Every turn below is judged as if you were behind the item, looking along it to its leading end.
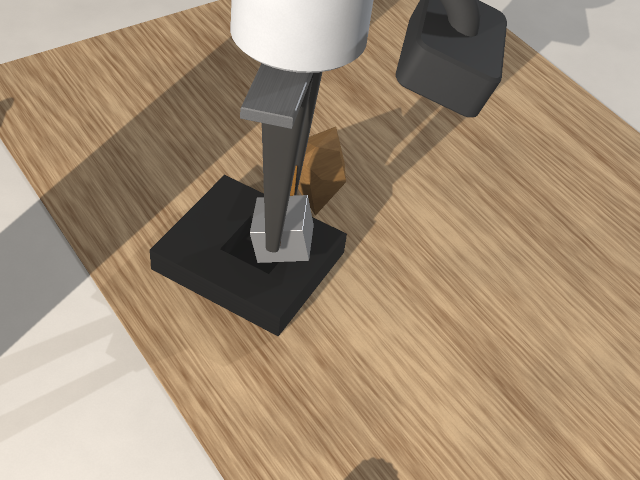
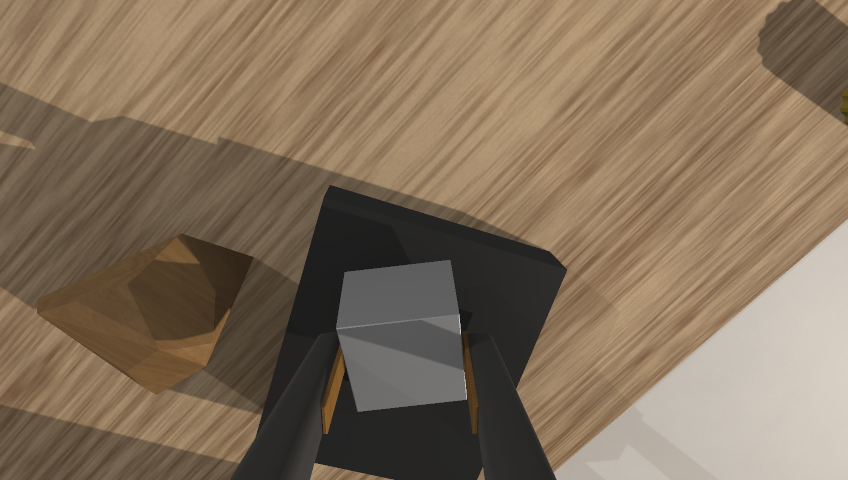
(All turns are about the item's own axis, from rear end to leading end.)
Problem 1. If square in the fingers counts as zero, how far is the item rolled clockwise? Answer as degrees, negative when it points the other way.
-6
